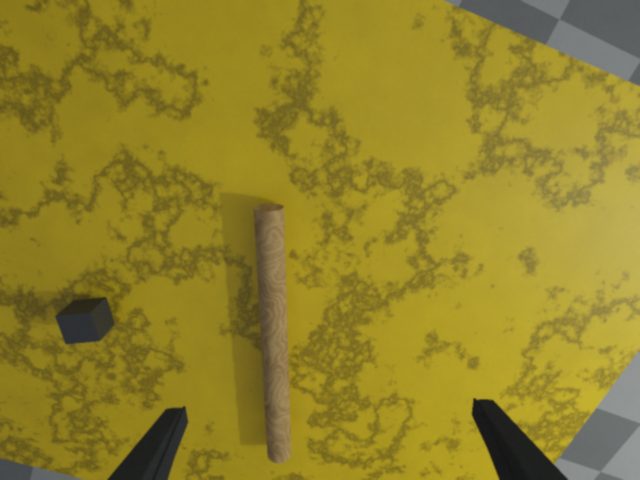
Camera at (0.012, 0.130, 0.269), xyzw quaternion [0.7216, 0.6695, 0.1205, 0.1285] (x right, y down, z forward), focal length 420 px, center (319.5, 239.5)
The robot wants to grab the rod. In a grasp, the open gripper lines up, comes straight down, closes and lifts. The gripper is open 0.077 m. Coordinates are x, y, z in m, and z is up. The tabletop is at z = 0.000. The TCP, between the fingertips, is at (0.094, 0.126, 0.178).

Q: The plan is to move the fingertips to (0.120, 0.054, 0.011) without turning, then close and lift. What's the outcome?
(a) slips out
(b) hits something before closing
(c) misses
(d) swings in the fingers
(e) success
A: b

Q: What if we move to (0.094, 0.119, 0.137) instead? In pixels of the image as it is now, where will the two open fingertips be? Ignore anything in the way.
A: (201, 332) and (413, 325)

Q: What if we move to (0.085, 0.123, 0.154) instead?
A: (193, 334) and (436, 327)

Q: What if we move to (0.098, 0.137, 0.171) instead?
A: (234, 403) and (500, 396)
